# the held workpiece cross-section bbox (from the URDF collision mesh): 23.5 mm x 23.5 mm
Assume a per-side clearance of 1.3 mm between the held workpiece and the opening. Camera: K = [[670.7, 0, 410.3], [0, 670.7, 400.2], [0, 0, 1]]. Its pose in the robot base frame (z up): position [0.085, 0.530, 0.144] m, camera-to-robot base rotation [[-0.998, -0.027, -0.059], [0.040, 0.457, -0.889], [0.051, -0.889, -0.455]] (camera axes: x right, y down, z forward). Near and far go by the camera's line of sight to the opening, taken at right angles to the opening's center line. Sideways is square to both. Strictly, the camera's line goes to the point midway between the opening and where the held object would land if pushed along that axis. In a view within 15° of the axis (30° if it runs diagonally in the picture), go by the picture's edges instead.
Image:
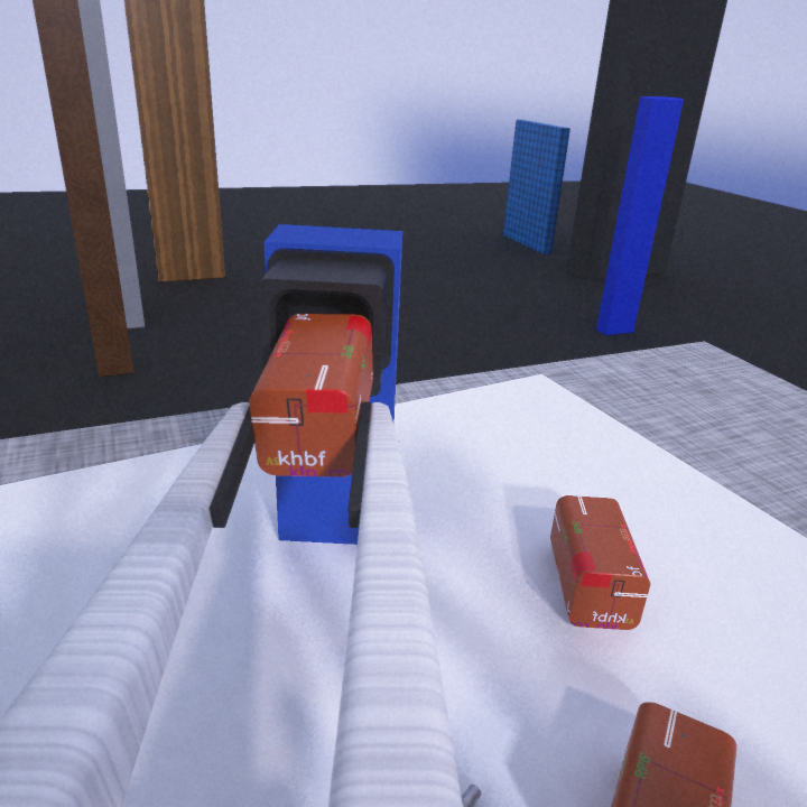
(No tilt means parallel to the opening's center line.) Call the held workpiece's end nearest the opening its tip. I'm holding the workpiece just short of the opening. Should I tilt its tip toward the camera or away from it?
Away from the camera.
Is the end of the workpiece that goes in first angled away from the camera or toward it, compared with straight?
toward
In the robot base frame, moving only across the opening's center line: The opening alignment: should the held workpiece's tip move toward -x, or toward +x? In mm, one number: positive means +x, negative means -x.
+3
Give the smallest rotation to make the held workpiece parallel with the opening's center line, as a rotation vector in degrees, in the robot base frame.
[3, 0, 1]
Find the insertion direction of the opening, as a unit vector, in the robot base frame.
[-0.06, -1.00, 0.00]
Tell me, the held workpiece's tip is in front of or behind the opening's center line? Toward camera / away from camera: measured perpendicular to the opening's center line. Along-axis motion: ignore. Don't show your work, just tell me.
Behind
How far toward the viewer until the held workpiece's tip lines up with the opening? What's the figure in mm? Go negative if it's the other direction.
+2
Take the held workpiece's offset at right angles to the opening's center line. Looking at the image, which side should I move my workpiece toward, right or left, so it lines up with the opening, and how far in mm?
Left, 4 mm
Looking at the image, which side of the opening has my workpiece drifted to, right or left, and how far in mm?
Right, 4 mm
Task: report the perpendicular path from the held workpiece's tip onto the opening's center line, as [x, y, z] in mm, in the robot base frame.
[2.9, -0.2, 2.5]
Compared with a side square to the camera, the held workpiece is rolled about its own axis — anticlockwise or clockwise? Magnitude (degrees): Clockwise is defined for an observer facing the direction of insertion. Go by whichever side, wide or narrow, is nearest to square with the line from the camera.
19 deg anticlockwise
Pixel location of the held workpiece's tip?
(330, 352)
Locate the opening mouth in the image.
(321, 340)
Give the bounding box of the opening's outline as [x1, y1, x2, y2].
[273, 292, 368, 384]
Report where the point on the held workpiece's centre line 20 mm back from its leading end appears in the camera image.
(319, 387)
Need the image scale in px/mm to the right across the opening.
3.6
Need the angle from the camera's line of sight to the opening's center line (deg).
23
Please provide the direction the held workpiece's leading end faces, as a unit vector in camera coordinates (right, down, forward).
[0.04, -0.50, 0.87]
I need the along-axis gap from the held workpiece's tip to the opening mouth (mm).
3
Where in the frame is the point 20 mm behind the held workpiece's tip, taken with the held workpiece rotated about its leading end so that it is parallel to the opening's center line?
(321, 383)
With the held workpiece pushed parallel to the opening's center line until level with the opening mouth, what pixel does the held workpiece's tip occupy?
(332, 348)
